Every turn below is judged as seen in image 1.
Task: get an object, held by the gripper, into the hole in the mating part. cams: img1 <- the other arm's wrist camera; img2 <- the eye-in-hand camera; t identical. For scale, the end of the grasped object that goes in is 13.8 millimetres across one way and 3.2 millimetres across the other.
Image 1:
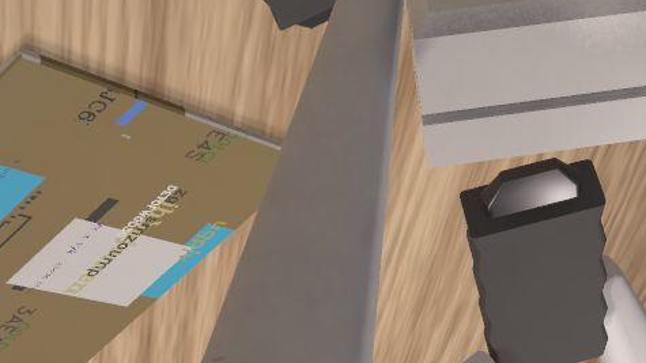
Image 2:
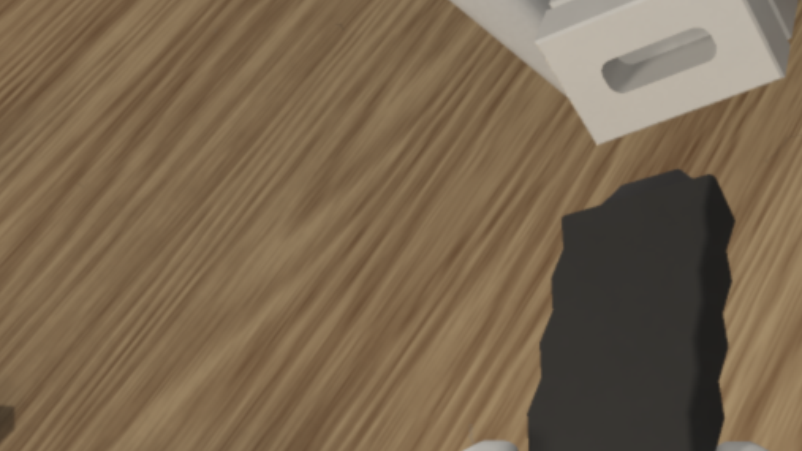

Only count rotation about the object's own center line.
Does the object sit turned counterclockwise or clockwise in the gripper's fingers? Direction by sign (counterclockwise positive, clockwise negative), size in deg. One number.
-23
